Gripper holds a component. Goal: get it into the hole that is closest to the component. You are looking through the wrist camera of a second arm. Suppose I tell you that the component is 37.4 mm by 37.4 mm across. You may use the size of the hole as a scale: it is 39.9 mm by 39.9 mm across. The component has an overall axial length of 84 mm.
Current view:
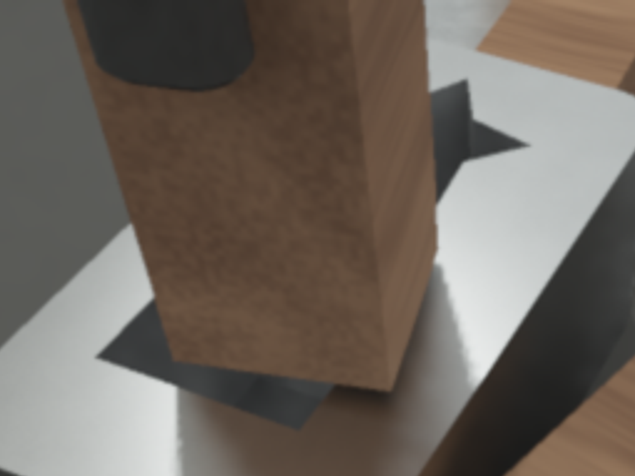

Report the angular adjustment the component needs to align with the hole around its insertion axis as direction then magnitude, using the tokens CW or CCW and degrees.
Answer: CW 14

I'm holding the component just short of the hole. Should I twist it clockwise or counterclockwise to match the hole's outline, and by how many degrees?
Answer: Clockwise, 14 degrees.

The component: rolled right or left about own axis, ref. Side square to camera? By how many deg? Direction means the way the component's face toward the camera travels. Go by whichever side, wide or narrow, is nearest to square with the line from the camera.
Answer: 22 degrees left

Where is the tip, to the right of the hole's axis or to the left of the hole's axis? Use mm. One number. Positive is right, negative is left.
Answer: 10
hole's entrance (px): (258, 320)
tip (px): (312, 302)
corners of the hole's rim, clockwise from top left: (222, 224), (411, 285), (299, 430), (94, 357)
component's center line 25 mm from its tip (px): (291, 180)
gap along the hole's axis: 2 mm
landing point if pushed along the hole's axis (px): (314, 310)
